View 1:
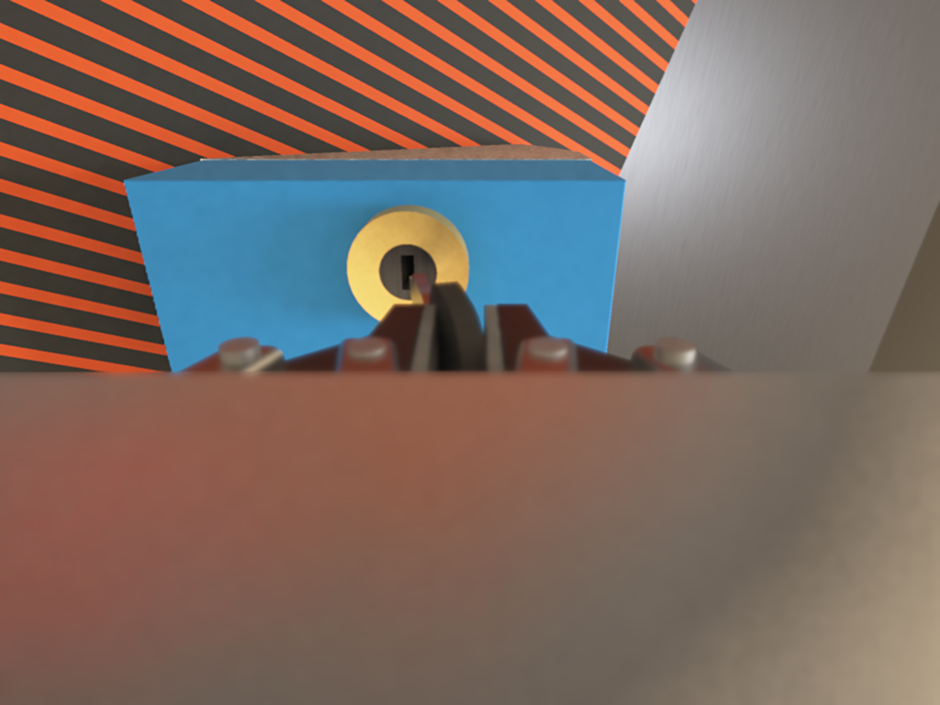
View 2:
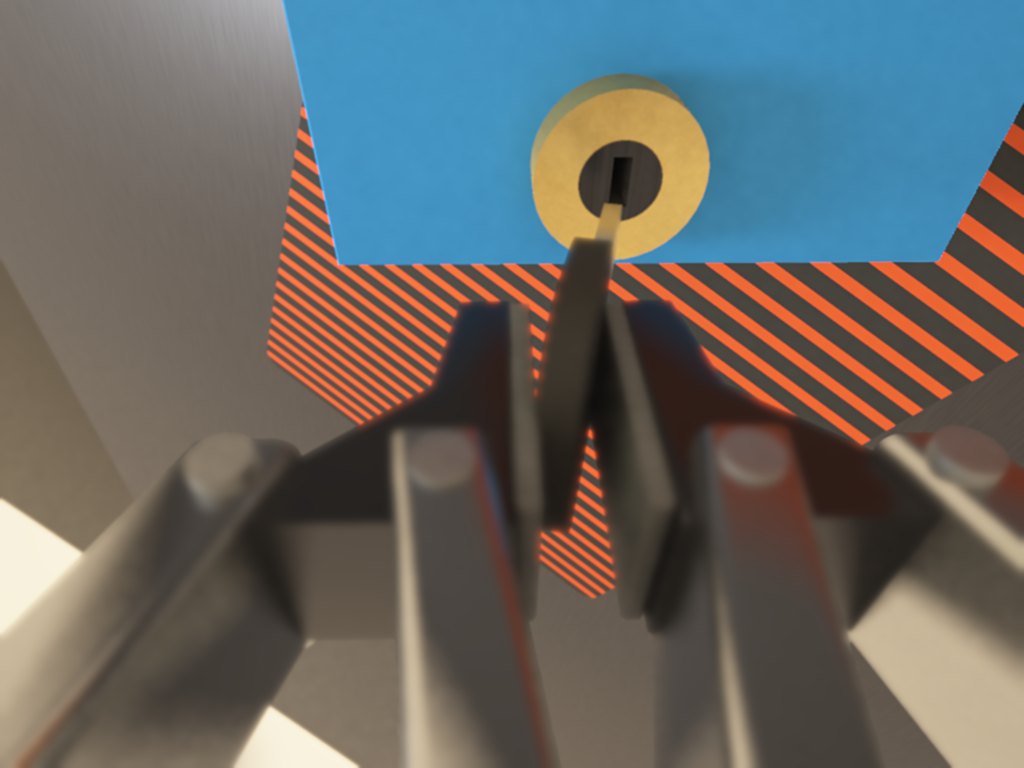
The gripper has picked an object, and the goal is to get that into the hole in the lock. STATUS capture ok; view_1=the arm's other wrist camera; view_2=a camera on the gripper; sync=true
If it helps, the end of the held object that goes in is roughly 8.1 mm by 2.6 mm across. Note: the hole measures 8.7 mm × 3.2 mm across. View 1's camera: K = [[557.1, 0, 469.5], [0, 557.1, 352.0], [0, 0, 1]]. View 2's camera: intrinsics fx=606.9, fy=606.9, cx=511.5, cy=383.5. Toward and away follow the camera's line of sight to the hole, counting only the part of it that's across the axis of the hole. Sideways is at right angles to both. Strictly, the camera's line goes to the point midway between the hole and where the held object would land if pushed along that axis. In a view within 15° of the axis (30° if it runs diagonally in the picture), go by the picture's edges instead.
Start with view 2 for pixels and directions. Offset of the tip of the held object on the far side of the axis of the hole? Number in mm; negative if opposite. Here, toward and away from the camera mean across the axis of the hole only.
0.2
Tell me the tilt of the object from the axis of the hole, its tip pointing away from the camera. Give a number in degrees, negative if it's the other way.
8.7
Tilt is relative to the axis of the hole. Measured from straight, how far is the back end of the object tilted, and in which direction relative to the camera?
8.7°, toward the camera
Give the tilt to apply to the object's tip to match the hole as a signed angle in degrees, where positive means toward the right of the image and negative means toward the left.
-11.3°
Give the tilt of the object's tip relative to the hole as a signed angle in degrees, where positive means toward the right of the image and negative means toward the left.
+11.3°
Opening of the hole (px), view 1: (408, 272)
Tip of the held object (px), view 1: (415, 281)
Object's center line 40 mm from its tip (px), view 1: (453, 369)
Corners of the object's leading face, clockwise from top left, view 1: (409, 276), (420, 275), (421, 285), (409, 286)
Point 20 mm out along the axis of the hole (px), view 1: (398, 300)
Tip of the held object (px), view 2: (611, 222)
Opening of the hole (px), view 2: (620, 182)
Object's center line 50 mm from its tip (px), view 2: (560, 440)
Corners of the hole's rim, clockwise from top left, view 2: (613, 156), (633, 156), (626, 207), (607, 207)
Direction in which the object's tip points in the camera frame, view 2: [0.22, -0.60, 0.77]
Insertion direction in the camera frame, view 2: [-0.02, -0.67, 0.75]
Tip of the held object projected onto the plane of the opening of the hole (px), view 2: (602, 191)
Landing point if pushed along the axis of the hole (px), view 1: (419, 266)
